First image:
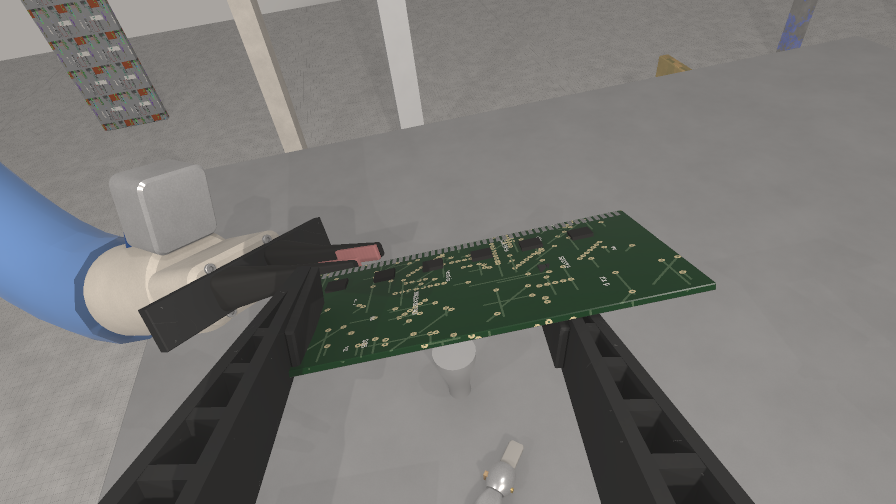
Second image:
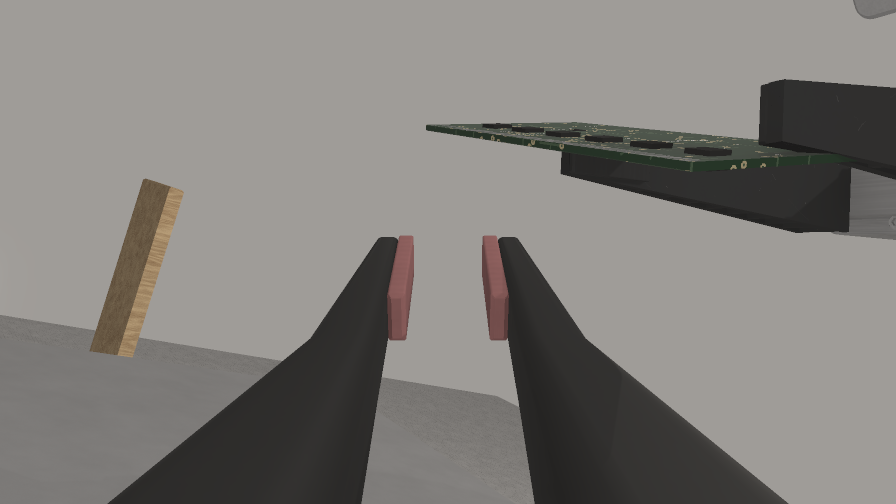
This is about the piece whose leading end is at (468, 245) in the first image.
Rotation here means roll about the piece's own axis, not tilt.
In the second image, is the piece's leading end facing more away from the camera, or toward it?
Toward
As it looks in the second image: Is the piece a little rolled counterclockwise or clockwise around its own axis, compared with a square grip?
Clockwise
